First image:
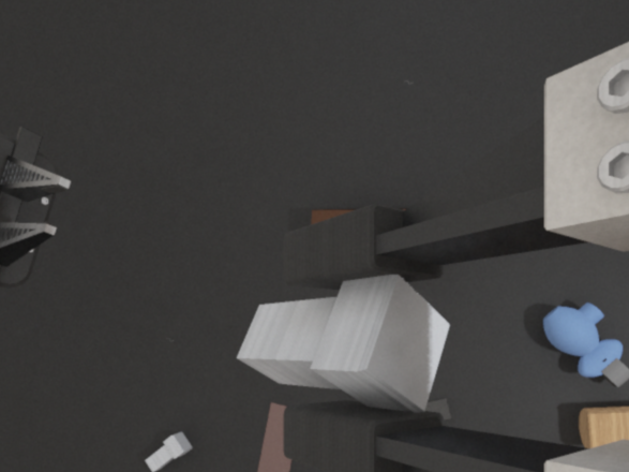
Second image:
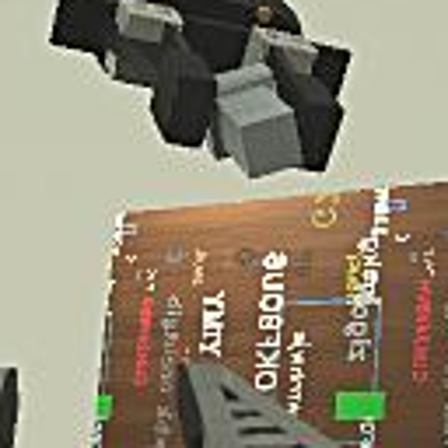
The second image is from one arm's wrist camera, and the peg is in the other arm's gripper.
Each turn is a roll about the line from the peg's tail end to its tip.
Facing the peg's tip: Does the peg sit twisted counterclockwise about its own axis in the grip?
Yes
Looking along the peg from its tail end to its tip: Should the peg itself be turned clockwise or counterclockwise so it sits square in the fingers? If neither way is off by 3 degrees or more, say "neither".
Counterclockwise
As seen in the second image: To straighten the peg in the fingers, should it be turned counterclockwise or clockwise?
Clockwise
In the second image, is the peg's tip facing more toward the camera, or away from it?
Toward
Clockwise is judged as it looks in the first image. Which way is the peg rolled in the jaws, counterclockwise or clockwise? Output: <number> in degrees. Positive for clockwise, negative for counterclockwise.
+27.4
